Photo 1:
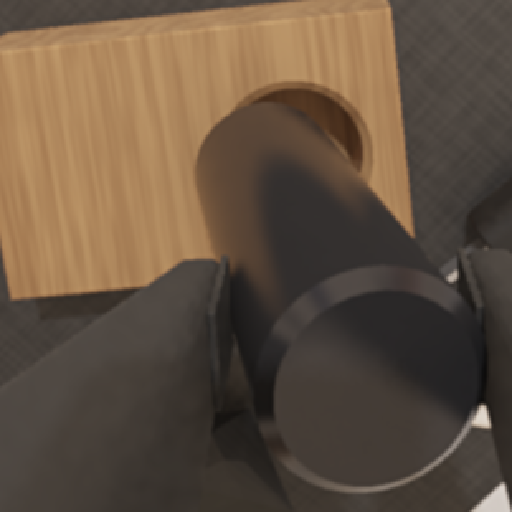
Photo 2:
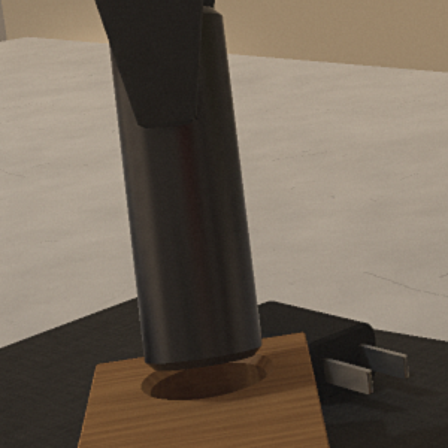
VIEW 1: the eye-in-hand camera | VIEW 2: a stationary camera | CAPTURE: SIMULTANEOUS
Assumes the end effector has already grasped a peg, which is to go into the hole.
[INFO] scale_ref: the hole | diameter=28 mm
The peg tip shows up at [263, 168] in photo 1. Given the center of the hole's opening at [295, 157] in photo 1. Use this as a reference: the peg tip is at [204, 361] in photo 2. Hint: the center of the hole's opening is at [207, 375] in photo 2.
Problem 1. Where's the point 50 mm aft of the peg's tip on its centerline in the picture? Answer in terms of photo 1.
[316, 270]

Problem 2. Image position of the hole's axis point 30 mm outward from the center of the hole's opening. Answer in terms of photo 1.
[289, 211]

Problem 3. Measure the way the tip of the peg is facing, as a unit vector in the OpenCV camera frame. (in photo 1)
[-0.19, -0.16, 0.97]

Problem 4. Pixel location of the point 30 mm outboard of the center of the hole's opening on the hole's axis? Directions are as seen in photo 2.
[191, 254]

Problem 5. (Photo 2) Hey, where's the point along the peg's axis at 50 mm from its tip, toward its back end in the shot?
[180, 150]

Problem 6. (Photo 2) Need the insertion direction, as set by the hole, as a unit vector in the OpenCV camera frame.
[0.11, 0.99, 0.11]

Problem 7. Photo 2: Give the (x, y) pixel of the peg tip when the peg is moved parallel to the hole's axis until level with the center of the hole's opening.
[207, 383]

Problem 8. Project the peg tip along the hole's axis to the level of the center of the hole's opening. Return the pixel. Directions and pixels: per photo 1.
[265, 159]

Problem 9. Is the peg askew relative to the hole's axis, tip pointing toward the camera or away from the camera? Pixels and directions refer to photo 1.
away

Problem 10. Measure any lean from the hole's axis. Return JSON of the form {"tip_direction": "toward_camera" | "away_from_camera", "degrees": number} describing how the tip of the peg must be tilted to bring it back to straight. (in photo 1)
{"tip_direction": "toward_camera", "degrees": 3}

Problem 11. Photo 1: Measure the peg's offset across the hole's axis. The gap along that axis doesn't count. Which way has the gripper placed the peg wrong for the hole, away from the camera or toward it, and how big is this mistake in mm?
Away from the camera, 1.5 mm.

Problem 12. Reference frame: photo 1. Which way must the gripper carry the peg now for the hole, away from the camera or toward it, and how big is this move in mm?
Toward the camera, 1.5 mm.

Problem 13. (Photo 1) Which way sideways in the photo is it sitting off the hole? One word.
left

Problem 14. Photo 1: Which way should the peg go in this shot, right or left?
It should go right.

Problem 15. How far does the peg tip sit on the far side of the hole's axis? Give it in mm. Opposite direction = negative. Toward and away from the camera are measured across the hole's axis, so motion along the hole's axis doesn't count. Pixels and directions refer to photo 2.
-6.0
